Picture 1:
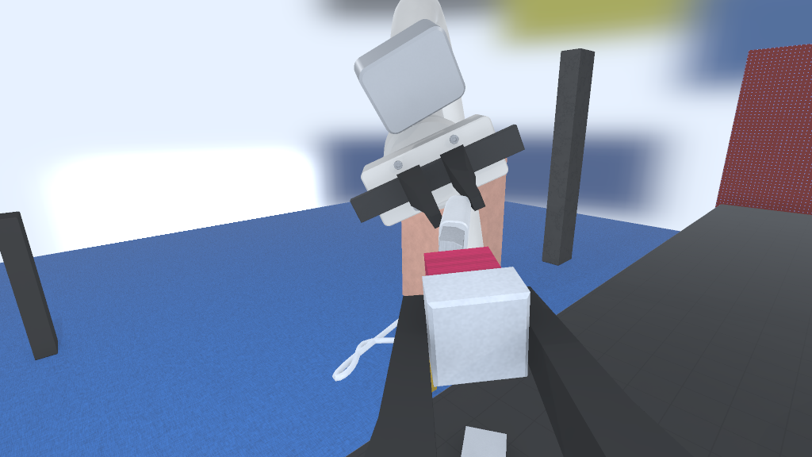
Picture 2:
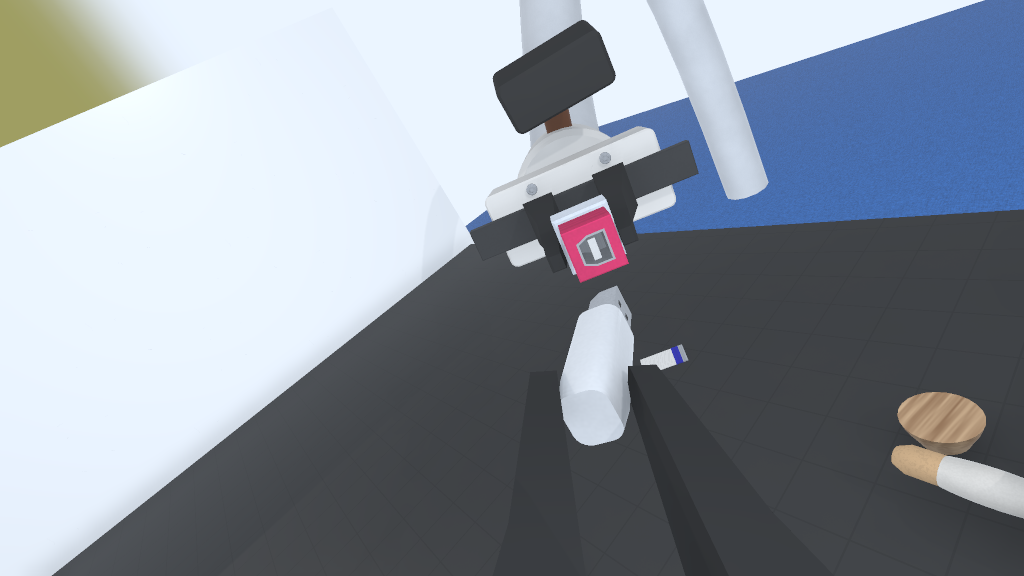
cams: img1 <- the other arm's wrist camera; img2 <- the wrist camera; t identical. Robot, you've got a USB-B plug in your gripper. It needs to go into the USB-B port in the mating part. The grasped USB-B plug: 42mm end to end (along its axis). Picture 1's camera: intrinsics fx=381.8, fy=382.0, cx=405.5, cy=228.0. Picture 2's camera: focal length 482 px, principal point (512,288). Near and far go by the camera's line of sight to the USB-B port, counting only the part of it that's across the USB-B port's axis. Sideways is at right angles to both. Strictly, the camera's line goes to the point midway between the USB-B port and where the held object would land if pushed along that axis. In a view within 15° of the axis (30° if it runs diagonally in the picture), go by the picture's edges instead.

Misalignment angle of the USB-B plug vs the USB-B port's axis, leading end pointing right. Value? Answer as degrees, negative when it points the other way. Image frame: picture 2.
14

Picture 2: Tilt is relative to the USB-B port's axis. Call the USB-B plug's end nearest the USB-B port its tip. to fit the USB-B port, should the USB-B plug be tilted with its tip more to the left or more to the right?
left

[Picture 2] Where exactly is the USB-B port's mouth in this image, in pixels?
(595,249)

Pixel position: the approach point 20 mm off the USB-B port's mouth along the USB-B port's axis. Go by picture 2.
(606,270)

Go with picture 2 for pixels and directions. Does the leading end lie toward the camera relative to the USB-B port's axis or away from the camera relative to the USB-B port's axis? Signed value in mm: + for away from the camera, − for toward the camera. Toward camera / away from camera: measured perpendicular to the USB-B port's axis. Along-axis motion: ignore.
5.9

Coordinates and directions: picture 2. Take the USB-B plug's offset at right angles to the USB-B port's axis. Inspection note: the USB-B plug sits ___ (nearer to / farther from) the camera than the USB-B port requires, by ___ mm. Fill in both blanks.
Farther from, 5.9 mm

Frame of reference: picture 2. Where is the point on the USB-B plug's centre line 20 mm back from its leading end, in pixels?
(602,348)

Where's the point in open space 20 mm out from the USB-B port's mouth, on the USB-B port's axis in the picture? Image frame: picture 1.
(444,244)

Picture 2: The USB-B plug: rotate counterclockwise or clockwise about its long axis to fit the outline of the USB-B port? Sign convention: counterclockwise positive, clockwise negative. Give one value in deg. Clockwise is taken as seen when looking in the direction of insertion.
-5

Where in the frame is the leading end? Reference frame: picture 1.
(450,253)

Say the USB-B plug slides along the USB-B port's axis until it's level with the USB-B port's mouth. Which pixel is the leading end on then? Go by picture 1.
(467,299)

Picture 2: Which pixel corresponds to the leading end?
(609,305)

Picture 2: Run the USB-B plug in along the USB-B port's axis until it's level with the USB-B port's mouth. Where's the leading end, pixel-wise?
(595,271)

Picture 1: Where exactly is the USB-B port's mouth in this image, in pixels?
(457,278)

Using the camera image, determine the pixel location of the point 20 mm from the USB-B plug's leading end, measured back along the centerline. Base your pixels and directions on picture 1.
(454,228)
